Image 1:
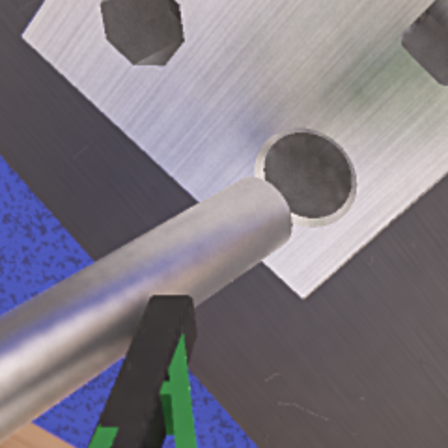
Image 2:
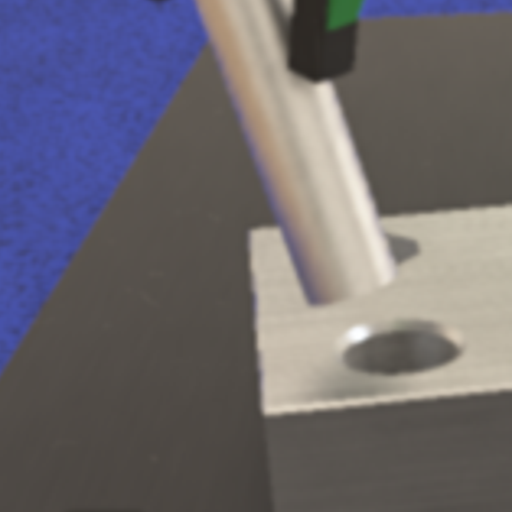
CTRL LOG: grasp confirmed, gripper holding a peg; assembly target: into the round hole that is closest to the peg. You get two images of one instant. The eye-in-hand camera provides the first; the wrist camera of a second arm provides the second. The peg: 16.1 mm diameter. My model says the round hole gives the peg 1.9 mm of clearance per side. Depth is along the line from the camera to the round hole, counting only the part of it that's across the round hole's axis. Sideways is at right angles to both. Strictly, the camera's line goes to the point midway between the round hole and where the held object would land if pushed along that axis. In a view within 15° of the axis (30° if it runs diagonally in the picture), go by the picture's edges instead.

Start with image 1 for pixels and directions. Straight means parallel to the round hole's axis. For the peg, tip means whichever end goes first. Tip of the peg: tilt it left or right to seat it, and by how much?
Left by 13.1°
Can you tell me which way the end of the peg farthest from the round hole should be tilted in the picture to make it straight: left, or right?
Right
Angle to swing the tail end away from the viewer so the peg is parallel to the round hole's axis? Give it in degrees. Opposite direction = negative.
-13.5
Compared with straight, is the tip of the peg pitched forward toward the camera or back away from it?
The tip is pitched forward toward the camera.
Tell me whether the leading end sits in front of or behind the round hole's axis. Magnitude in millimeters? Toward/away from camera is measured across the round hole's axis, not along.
7 mm behind
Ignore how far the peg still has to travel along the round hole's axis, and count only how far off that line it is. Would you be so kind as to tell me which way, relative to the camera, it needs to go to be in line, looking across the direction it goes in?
Toward the camera
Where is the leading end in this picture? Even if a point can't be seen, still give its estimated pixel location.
(261, 213)
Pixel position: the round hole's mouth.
(305, 179)
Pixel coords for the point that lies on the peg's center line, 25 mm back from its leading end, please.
(174, 267)
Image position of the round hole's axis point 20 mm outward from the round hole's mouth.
(272, 219)
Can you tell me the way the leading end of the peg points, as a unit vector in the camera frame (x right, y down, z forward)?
[0.54, -0.41, 0.73]
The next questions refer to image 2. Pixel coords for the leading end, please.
(352, 288)
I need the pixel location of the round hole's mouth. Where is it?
(399, 346)
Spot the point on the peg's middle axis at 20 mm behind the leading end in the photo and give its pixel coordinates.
(311, 175)
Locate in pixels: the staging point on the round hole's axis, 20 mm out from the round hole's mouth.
(392, 235)
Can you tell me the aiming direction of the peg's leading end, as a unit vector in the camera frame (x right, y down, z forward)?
[0.32, 0.92, 0.24]
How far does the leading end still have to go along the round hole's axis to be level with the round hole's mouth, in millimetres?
11 mm
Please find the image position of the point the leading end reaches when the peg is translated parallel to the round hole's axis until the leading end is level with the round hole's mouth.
(357, 345)
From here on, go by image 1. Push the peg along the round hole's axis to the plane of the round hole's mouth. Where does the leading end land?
(278, 192)
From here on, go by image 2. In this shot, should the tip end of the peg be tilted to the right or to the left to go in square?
It should be tilted to the left.
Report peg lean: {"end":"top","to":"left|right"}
{"end":"top","to":"left"}
